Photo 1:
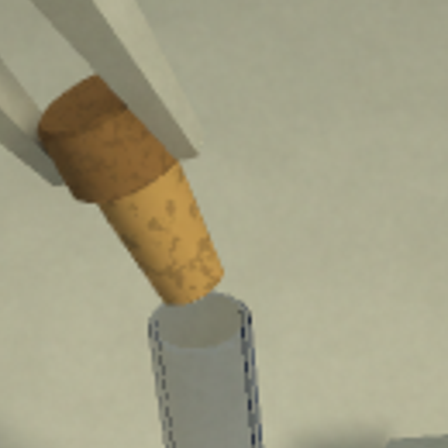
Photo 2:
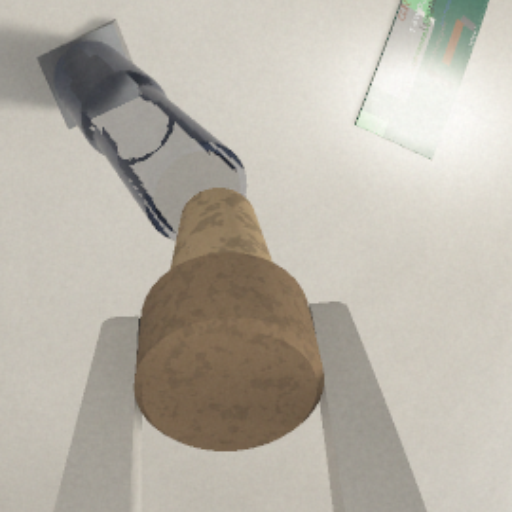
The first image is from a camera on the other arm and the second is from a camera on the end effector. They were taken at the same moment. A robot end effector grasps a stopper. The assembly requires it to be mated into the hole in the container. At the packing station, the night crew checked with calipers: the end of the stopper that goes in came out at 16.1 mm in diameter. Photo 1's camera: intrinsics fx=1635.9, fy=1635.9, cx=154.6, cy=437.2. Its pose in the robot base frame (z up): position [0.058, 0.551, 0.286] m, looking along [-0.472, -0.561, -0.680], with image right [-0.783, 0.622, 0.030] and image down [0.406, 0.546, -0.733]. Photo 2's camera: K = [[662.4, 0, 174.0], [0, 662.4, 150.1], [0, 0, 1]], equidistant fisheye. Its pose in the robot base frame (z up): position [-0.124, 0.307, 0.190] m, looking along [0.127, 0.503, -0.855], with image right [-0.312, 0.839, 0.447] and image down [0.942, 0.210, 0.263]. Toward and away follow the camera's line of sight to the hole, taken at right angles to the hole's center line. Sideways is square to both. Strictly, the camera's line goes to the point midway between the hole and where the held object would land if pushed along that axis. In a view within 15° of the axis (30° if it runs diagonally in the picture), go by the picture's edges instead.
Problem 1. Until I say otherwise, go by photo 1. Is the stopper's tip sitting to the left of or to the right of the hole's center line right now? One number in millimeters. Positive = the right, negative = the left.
-0.4

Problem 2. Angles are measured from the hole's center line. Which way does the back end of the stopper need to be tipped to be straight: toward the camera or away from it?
The back end needs to be tipped toward the camera.

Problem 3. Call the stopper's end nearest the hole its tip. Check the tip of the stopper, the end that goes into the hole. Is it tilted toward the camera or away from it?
Toward the camera
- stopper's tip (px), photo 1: [192, 284]
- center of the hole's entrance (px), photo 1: [199, 321]
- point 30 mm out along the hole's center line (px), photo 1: [183, 186]
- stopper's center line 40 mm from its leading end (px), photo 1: [93, 100]
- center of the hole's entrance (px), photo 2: [198, 194]
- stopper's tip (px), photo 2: [218, 220]
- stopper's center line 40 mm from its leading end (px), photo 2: [229, 393]
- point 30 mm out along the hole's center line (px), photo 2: [273, 275]
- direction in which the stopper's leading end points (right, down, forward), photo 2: [0.02, -0.41, 0.91]
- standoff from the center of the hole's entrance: 9.3 mm
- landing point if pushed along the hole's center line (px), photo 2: [198, 199]
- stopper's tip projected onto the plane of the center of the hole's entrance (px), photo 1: [197, 324]

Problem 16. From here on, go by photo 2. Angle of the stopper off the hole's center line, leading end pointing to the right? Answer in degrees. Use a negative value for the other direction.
18

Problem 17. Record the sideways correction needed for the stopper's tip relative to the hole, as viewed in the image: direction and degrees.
Left, 18°
